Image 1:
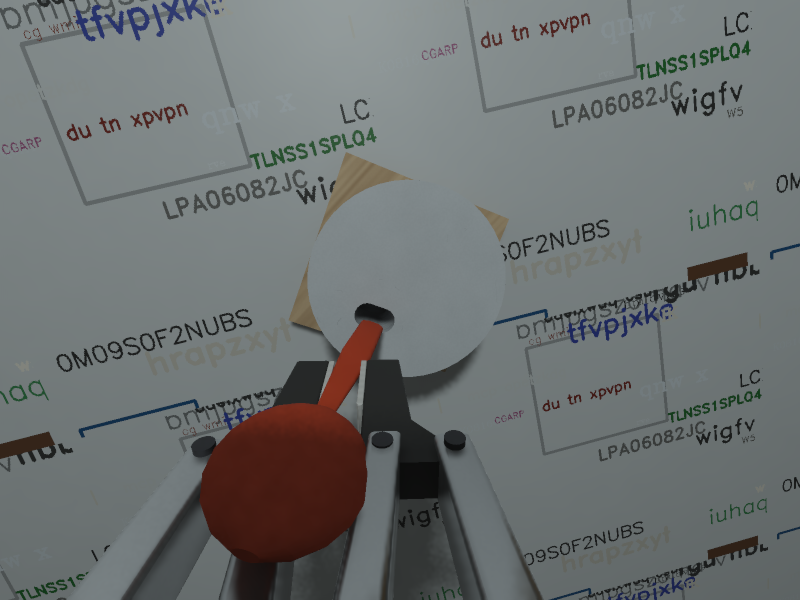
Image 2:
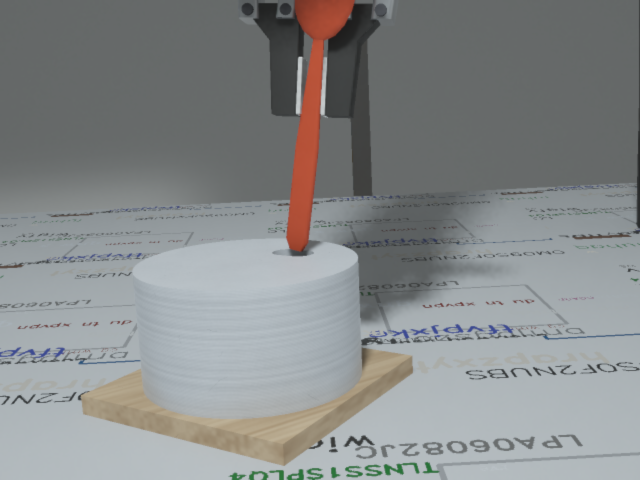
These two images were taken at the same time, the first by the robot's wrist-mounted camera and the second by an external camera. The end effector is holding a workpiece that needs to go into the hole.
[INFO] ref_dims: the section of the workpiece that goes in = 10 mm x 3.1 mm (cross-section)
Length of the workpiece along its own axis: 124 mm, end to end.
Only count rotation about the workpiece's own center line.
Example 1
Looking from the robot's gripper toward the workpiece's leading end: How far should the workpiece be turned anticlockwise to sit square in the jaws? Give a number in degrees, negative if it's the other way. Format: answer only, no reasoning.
20
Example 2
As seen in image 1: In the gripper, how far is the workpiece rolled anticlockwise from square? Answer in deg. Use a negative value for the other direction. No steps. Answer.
-20
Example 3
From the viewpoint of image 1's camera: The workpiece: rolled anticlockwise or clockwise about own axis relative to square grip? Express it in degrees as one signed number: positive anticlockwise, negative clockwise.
-20
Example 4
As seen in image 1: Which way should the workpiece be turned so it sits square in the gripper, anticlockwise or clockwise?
anticlockwise
